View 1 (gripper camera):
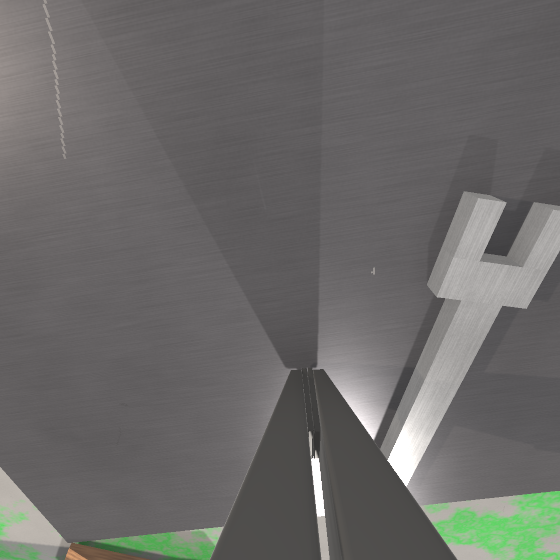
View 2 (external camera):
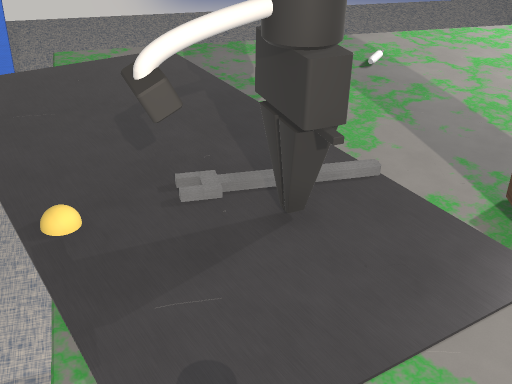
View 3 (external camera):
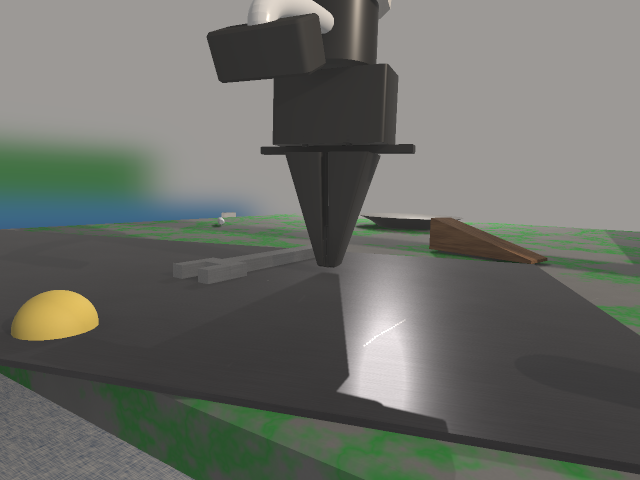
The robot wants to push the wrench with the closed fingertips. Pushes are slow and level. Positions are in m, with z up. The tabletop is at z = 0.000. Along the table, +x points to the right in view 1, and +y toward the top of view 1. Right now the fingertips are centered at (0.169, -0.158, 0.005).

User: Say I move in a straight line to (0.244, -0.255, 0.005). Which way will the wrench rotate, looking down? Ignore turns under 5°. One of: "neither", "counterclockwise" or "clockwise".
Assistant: counterclockwise

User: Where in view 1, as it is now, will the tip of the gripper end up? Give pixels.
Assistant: (433, 507)

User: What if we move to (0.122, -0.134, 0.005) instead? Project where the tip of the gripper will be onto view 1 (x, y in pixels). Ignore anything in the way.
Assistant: (191, 336)
